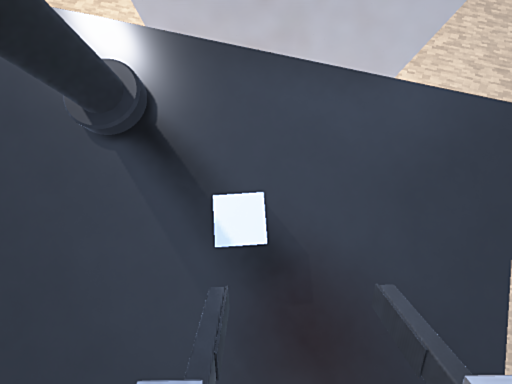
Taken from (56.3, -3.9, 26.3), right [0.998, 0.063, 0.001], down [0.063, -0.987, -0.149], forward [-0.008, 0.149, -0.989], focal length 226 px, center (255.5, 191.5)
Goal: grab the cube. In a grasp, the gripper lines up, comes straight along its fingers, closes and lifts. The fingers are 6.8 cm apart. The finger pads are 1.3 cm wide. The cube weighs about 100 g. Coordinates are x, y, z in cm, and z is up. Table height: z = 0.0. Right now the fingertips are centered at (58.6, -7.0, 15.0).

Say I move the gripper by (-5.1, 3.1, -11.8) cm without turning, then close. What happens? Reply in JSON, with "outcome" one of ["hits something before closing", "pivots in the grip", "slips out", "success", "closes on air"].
{"outcome": "hits something before closing"}

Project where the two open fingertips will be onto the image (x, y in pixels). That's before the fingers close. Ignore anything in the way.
(194, 225) and (262, 224)

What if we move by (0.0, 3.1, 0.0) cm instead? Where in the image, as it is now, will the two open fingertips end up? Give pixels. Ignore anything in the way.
(234, 229) and (372, 227)

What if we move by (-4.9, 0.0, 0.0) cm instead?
(124, 289) and (268, 287)
